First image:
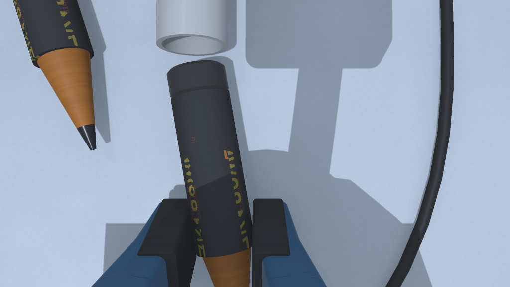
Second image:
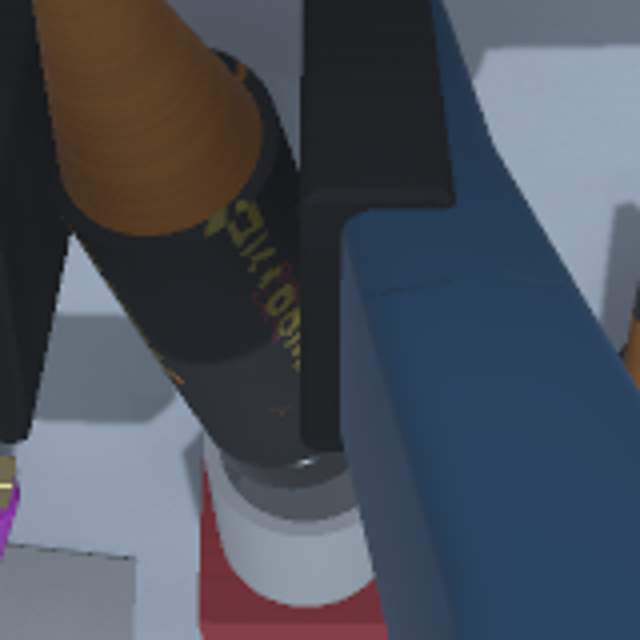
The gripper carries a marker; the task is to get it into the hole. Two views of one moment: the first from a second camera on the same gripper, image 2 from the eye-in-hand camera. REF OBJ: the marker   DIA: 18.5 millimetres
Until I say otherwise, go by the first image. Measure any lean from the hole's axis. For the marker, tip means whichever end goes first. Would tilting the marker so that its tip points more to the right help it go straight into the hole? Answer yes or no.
yes
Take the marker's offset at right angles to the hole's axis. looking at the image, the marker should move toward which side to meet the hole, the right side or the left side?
the left side
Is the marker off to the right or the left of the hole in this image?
The right
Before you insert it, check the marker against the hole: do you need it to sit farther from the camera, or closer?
Closer
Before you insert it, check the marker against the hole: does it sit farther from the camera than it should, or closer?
Farther
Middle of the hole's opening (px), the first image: (192, 46)
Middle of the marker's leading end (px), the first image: (195, 68)
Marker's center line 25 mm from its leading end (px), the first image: (208, 145)
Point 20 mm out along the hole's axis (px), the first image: (192, 109)
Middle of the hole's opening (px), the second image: (305, 441)
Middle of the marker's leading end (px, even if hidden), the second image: (296, 411)
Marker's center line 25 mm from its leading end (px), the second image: (247, 317)
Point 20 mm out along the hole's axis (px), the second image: (303, 374)
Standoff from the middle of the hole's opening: 0.7 cm
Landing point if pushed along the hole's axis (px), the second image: (297, 432)
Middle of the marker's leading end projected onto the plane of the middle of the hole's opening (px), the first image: (195, 47)
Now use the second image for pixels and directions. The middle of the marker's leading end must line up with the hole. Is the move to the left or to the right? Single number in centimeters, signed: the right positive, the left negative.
0.1
